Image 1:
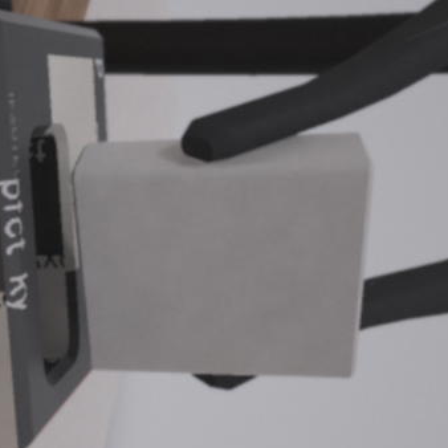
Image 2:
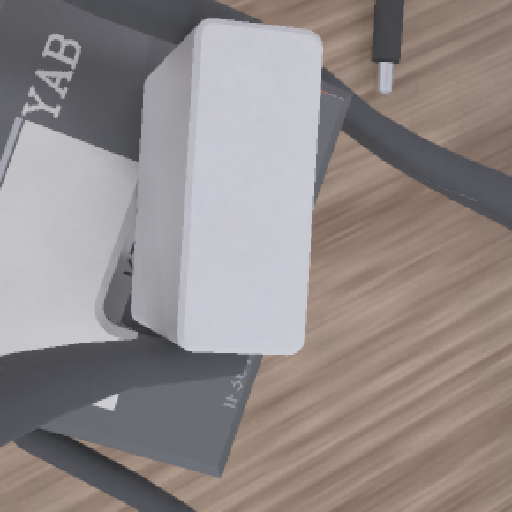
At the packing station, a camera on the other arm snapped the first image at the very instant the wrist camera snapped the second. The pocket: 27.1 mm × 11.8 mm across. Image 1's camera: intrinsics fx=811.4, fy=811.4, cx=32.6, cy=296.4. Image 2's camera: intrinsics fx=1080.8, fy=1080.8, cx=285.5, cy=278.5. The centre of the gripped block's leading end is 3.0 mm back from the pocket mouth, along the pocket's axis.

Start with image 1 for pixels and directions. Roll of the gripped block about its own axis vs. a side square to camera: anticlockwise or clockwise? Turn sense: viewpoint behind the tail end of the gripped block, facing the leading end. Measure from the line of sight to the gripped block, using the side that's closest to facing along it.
anticlockwise

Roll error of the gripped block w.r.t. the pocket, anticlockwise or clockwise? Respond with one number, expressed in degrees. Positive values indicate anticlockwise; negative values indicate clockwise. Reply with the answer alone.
16

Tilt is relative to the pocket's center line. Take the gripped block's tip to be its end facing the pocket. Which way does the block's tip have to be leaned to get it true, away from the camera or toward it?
Away

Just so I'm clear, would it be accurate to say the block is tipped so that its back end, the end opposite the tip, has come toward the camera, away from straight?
No

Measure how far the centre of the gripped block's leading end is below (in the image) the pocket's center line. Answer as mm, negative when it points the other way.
1

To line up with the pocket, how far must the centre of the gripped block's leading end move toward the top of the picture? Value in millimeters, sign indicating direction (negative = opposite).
1

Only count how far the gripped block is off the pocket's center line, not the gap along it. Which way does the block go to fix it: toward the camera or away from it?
Toward the camera, 2 mm.
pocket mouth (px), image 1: (56, 254)
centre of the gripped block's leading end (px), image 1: (87, 259)
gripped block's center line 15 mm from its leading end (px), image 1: (219, 259)
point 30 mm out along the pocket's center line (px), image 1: (334, 252)
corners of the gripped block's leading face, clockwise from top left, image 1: (84, 144), (100, 328), (89, 369), (70, 174)
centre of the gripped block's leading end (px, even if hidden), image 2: (186, 201)
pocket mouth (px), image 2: (193, 217)
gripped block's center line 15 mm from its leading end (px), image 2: (214, 196)
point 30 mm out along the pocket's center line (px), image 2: (291, 228)
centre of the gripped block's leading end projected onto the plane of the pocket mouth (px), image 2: (178, 201)
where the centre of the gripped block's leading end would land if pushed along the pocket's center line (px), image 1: (62, 259)

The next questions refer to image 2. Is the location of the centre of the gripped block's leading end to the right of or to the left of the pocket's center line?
left

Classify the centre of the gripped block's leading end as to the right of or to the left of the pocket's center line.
left
